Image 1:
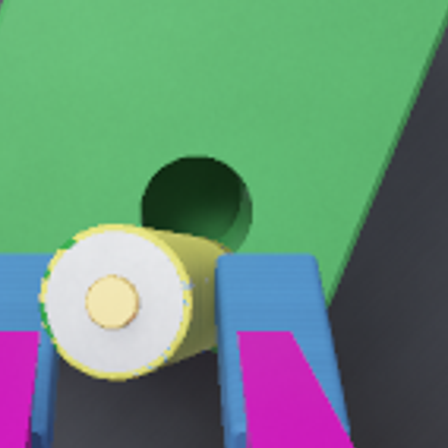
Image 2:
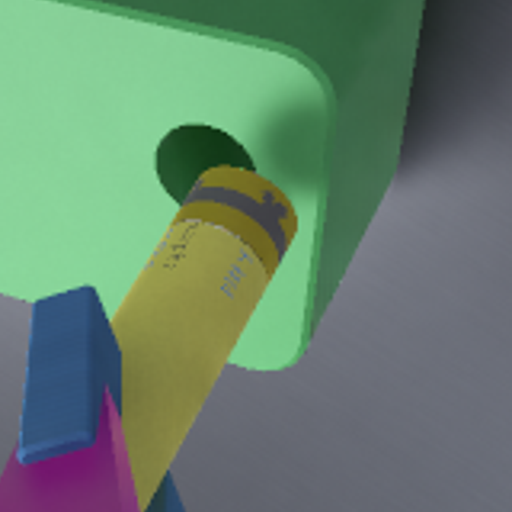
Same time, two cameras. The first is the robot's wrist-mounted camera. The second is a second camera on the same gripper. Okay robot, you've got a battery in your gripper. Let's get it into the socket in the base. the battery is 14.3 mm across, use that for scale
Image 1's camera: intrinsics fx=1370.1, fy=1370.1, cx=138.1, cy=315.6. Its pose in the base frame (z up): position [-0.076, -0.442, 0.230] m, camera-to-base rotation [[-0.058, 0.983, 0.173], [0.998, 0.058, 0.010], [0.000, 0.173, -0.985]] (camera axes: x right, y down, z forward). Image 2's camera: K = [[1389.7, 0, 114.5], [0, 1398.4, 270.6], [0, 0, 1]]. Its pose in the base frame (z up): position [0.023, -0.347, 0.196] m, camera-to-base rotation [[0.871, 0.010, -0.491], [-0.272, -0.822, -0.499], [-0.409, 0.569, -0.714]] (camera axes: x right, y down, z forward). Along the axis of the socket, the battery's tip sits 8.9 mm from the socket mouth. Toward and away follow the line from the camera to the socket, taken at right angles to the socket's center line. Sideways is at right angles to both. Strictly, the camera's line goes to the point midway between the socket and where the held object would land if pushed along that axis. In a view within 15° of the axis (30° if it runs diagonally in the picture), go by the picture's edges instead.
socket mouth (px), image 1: (196, 212)
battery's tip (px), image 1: (195, 293)
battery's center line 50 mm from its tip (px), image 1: (114, 302)
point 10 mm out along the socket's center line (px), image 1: (199, 220)
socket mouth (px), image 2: (205, 172)
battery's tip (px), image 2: (247, 205)
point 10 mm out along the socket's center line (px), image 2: (177, 212)
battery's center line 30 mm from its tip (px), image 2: (142, 385)
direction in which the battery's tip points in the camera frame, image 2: [0.45, -0.71, 0.53]
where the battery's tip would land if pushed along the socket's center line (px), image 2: (270, 169)
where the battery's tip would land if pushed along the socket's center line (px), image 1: (192, 283)
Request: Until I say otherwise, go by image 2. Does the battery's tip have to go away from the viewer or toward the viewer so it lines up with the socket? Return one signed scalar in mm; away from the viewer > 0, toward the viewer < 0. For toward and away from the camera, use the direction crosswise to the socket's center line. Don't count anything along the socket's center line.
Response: 6
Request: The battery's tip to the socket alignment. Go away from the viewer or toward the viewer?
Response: away
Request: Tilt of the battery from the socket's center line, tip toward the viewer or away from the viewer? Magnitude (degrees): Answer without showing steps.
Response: toward, 13°
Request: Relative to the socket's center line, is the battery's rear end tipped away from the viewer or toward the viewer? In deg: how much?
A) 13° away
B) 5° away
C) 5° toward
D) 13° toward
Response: A
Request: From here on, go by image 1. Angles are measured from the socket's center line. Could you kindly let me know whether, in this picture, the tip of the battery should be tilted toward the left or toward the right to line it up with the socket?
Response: The tip should be tilted toward the left.
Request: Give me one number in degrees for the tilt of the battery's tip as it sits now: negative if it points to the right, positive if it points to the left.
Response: -11°
